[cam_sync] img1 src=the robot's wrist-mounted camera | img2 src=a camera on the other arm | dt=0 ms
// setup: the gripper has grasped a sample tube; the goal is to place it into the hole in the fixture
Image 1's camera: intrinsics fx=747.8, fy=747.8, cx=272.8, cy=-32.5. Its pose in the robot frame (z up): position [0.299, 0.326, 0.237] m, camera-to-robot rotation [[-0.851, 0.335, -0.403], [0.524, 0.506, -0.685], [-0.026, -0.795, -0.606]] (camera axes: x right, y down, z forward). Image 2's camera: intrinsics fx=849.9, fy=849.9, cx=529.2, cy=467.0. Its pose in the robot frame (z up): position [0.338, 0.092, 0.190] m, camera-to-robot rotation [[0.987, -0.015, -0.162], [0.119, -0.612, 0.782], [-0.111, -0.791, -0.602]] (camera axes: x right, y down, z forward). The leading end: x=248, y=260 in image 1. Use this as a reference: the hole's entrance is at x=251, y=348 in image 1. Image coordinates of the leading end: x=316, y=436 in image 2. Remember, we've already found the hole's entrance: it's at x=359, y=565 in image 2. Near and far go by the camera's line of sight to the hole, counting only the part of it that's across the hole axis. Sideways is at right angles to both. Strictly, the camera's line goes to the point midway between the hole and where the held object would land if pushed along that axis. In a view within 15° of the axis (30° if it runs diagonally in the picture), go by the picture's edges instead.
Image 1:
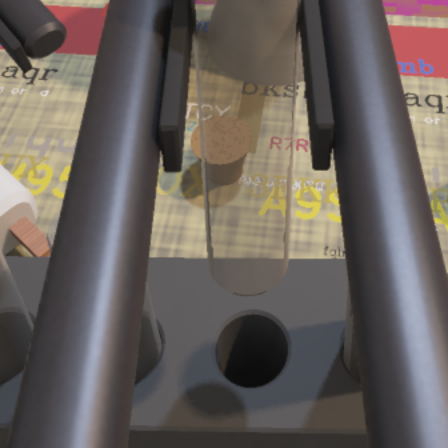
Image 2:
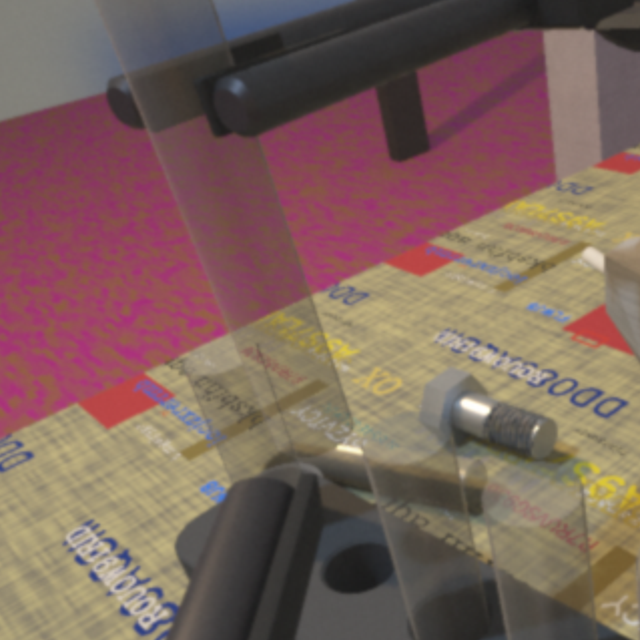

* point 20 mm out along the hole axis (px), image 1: x=247, y=307
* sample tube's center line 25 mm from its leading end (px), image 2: x=280, y=339
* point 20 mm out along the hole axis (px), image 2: x=340, y=505
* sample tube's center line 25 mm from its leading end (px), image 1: x=247, y=190
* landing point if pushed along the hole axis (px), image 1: x=255, y=348
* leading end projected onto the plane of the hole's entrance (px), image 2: x=357, y=563
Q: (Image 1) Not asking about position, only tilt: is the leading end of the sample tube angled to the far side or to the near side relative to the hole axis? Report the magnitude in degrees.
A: 1° to the near side
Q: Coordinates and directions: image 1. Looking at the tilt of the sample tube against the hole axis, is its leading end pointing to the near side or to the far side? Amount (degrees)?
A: 1° to the near side
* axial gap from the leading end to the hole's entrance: 40.0 mm
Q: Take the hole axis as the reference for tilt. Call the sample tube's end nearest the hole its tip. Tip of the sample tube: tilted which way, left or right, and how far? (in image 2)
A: 2° to the right
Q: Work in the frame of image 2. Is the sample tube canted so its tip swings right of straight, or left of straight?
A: Right
